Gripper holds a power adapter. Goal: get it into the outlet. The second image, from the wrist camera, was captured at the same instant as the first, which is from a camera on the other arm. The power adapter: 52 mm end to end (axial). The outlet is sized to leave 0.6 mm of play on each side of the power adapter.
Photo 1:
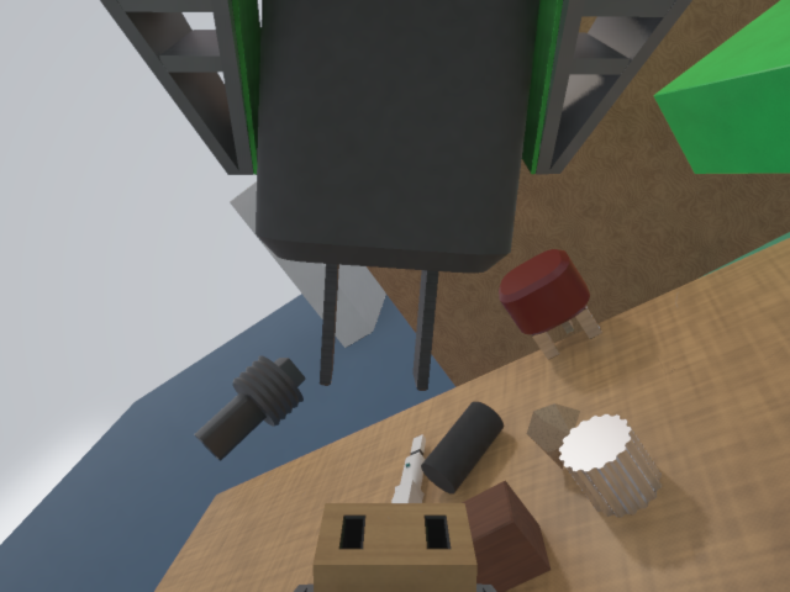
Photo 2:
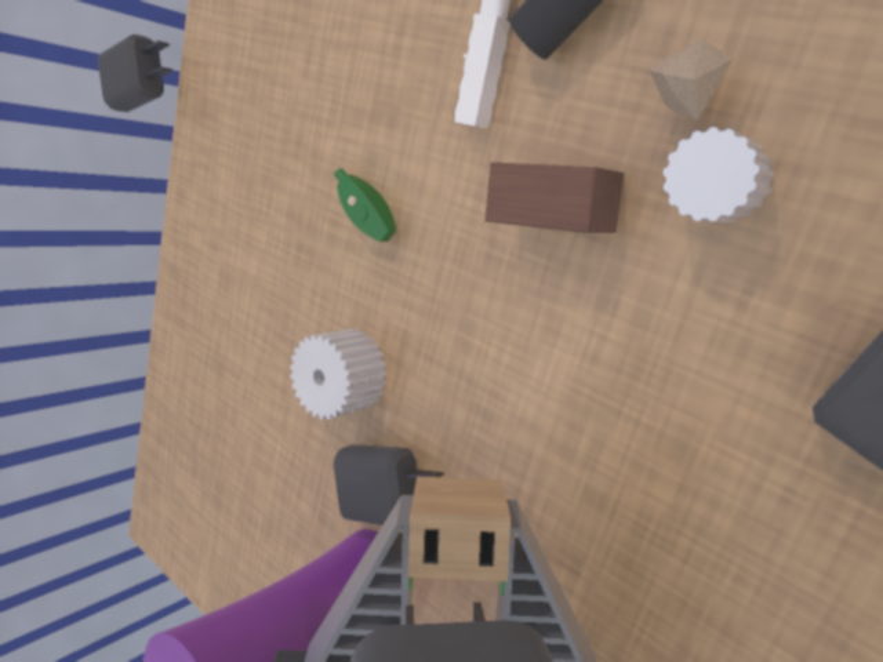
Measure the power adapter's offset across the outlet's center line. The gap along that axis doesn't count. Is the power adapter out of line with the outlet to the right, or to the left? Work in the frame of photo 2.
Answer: left
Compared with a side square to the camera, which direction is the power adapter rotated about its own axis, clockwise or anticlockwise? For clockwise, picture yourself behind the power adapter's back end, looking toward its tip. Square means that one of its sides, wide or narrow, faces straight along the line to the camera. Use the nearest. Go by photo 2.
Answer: Clockwise
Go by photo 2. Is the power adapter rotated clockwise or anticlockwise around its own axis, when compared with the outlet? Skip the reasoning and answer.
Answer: Anticlockwise
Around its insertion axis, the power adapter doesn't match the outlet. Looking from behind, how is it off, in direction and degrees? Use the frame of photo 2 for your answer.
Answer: Counter-clockwise by 3°
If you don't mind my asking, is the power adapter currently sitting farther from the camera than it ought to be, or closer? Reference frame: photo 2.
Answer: farther
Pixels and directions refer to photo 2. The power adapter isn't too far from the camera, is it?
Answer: Yes, it is.
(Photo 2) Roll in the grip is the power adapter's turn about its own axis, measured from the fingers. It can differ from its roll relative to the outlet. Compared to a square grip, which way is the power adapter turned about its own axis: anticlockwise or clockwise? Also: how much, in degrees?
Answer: 0°
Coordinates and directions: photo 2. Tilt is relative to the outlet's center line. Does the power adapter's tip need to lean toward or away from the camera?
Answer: It needs to lean toward the camera.
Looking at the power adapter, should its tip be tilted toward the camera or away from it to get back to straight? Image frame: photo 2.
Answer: toward
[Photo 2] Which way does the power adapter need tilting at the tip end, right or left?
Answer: Right
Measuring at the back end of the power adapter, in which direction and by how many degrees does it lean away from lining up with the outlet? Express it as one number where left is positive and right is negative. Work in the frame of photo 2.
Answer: -4°
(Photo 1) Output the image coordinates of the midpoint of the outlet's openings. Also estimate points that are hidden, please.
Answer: (394, 531)
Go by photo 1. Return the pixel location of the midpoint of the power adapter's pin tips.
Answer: (373, 381)
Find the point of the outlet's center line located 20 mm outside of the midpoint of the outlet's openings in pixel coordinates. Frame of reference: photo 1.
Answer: (394, 408)
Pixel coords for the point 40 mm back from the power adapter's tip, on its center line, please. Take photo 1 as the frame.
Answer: (395, 70)
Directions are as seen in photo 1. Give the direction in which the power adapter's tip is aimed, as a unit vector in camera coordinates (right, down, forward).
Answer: [-0.08, 0.98, 0.20]
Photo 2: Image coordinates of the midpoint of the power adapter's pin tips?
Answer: (443, 618)
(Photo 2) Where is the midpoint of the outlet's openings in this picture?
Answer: (459, 547)
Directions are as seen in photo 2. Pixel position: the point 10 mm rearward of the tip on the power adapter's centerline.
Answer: (447, 647)
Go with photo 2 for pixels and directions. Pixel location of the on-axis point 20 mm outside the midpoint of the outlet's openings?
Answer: (459, 589)
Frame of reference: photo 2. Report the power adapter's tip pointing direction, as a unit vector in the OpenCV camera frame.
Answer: [-0.06, -0.05, 1.00]
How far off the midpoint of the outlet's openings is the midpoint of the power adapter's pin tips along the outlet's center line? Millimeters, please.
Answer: 25.5 mm
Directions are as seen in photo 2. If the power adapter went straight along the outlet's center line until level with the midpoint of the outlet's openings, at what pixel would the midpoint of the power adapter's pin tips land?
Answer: (445, 560)
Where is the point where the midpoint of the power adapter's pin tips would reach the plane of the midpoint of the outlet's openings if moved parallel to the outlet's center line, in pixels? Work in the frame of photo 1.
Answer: (374, 544)
